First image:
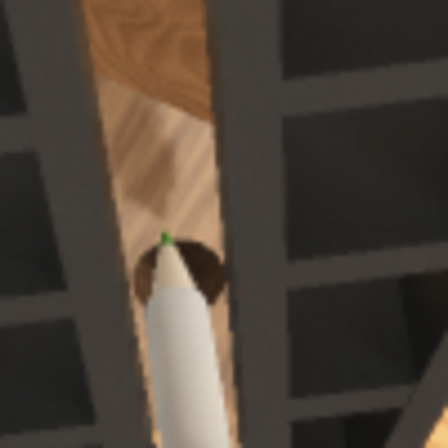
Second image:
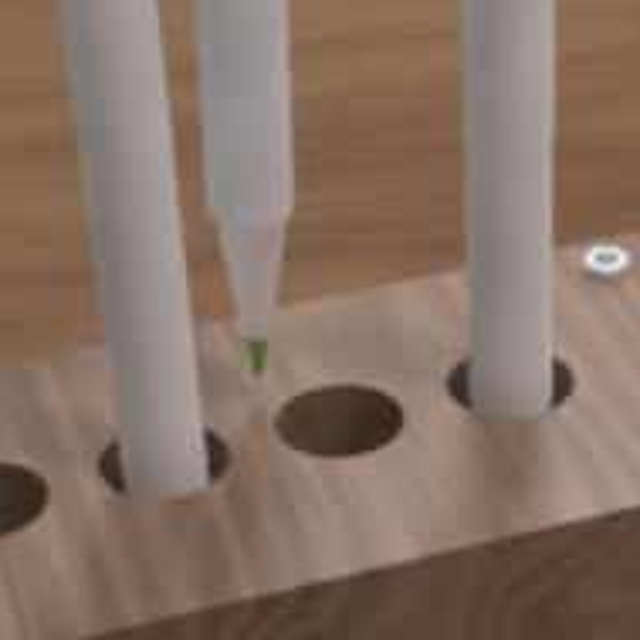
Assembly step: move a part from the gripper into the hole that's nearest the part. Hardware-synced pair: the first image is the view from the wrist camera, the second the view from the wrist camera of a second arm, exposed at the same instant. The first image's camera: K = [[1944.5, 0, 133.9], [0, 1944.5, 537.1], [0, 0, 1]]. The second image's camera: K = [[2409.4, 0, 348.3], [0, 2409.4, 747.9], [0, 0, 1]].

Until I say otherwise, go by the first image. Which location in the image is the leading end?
(164, 233)

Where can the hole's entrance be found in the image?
(178, 279)

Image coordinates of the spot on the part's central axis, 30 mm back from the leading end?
(186, 385)

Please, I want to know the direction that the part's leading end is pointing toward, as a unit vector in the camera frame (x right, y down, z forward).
[-0.06, -0.66, 0.75]

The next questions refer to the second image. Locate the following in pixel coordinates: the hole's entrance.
(339, 420)

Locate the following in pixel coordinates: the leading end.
(259, 373)

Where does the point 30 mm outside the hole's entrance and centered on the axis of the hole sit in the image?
(319, 102)

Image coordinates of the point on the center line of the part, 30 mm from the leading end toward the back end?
(242, 56)

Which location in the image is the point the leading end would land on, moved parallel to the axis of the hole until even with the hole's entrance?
(261, 397)

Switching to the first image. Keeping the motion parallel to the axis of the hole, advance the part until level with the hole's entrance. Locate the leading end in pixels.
(163, 222)

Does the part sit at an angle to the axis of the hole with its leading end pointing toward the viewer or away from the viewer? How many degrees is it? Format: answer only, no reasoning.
Toward, 2°

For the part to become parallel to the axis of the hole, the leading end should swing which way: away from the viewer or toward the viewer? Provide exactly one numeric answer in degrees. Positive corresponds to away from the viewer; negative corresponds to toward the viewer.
2

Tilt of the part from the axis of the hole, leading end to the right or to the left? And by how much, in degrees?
Left, 1°

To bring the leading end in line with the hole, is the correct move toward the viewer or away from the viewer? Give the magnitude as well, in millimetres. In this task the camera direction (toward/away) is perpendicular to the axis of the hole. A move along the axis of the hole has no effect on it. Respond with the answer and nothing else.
Away, 8 mm

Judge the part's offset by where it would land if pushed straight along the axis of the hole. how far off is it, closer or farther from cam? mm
closer, 8 mm
